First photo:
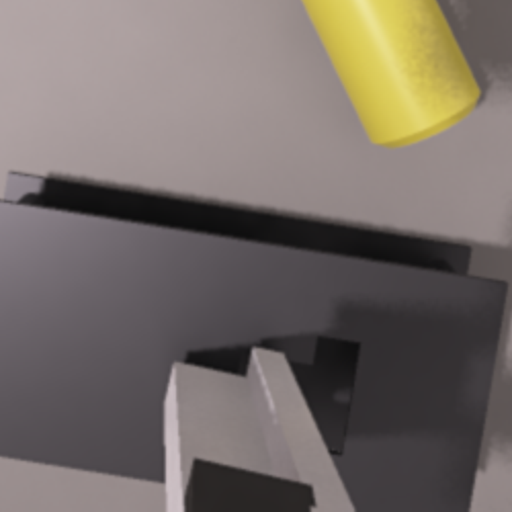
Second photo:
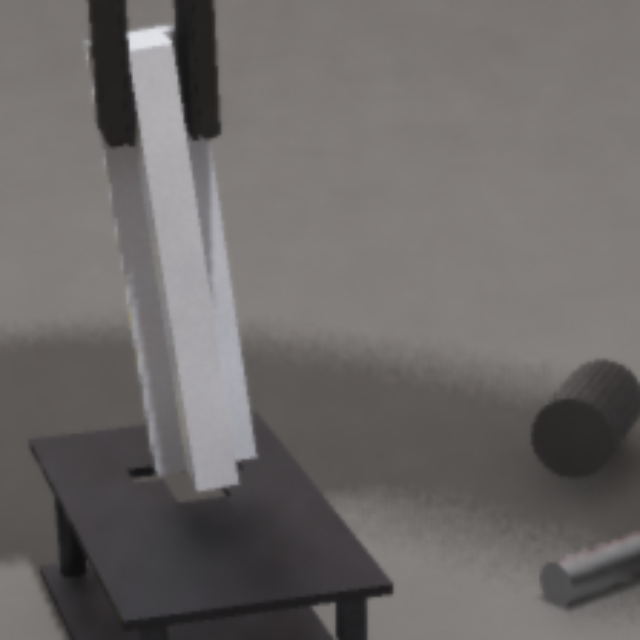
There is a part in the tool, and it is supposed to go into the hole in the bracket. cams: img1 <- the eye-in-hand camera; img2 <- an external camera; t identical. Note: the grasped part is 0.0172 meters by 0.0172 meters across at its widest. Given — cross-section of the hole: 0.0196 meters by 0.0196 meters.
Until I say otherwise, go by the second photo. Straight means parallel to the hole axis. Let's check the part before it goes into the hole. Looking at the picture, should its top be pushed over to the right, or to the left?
Right
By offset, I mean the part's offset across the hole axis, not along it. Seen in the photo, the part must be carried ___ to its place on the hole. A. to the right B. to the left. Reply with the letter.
B
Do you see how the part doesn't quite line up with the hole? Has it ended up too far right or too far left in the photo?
It's ended up too far right.
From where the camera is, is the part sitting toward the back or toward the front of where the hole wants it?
front
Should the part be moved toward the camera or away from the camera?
away from the camera
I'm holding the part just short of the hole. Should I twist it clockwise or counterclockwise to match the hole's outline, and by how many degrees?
Counterclockwise, 3.9 degrees.
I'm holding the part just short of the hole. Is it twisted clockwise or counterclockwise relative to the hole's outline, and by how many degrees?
Clockwise, 3.9 degrees.
